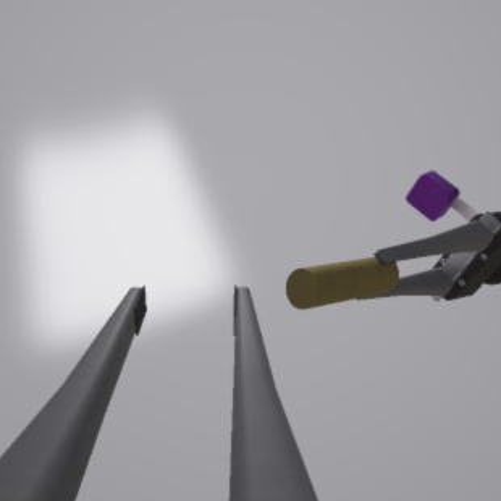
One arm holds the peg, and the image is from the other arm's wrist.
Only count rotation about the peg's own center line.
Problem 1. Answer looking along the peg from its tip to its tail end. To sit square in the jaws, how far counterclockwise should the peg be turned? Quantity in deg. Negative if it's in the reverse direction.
26
